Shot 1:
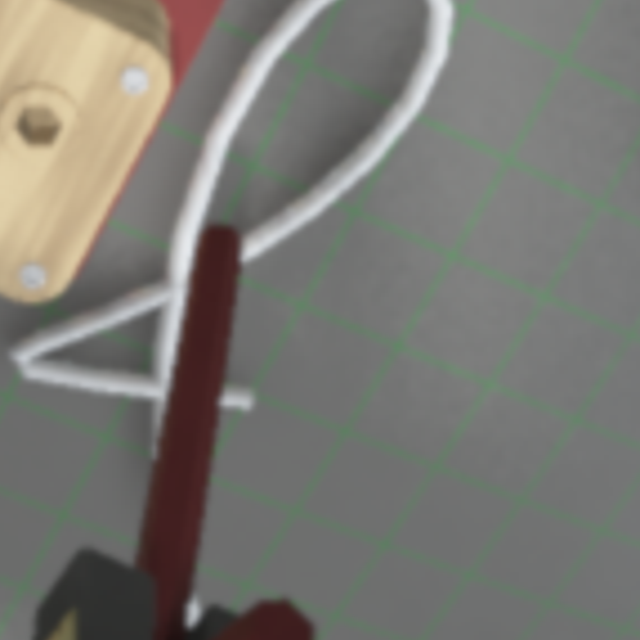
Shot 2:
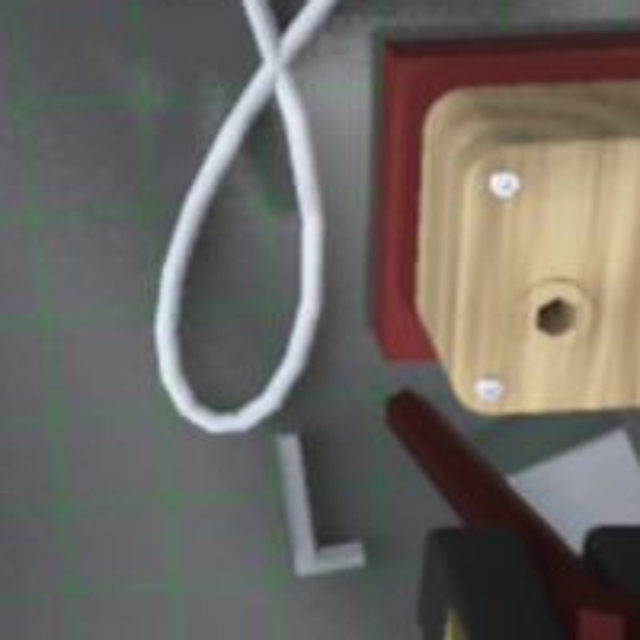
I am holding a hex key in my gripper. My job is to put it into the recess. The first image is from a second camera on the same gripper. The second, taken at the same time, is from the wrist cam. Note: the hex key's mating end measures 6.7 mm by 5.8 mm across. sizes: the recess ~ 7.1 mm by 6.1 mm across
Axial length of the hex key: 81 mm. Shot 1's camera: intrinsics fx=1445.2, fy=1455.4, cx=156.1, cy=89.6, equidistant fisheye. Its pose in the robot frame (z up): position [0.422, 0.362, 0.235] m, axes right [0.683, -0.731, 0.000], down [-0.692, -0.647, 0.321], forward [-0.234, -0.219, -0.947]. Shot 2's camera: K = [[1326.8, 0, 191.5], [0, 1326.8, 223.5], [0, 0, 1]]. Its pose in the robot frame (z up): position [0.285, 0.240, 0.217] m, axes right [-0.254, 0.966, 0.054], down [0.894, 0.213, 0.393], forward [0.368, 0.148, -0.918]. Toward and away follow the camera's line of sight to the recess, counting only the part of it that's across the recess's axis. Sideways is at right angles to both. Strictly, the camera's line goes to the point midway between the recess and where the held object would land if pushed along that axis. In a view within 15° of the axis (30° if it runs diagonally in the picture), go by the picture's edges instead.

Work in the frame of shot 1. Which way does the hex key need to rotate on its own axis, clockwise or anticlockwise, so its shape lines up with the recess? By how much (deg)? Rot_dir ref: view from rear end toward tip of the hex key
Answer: Anticlockwise, 3 degrees
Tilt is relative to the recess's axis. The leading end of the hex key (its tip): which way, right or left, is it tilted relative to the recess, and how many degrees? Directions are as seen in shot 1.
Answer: Right, 7°
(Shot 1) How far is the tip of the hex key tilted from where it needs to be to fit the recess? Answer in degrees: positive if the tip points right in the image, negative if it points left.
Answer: +7°
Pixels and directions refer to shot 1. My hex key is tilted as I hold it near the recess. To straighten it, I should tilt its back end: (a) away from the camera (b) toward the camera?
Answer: b
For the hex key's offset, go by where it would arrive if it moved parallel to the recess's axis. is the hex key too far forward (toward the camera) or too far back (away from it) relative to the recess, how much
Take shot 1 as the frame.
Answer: too far back, 8 mm
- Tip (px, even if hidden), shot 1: (220,239)
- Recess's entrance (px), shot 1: (38,126)
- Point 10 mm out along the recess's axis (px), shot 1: (32,151)
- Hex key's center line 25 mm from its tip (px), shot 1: (198,371)
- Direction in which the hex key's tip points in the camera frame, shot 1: [0.14, -0.56, 0.82]
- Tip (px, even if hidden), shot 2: (405,410)
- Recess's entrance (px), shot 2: (556,317)
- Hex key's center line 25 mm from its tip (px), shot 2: (448,460)
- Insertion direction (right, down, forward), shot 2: [-0.05, -0.39, 0.92]
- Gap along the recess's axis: 19 mm
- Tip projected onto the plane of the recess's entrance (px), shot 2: (380,346)
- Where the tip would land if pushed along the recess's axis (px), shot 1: (215,185)
